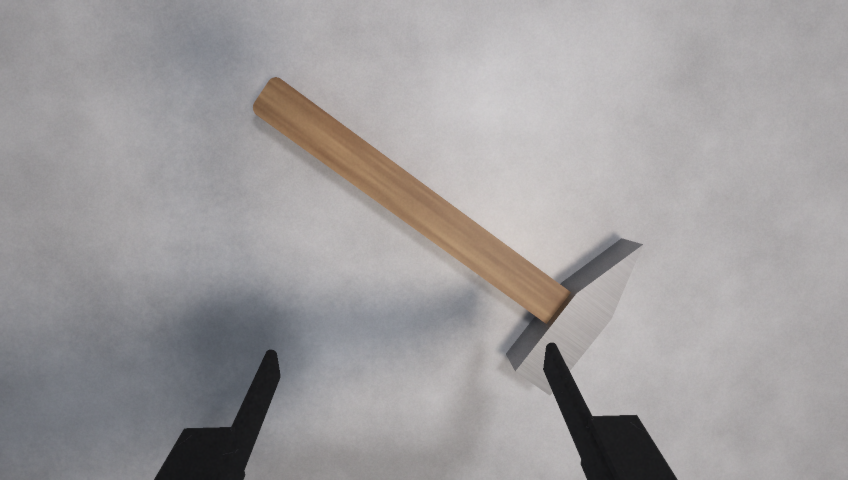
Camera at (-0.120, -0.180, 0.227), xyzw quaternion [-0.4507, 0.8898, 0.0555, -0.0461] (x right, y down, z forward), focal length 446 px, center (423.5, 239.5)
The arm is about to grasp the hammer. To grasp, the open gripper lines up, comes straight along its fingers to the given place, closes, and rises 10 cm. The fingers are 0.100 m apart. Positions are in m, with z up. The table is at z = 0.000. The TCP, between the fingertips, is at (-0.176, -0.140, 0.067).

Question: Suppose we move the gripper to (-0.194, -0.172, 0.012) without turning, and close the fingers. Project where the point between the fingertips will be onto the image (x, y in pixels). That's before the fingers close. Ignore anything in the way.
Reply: (485, 307)

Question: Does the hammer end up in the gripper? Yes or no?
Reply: No

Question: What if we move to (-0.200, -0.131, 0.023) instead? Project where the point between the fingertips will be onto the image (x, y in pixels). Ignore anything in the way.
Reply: (427, 372)

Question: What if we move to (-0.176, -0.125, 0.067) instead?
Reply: (381, 383)

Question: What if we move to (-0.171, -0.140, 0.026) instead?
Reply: (405, 317)

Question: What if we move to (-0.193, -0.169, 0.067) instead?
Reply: (501, 351)
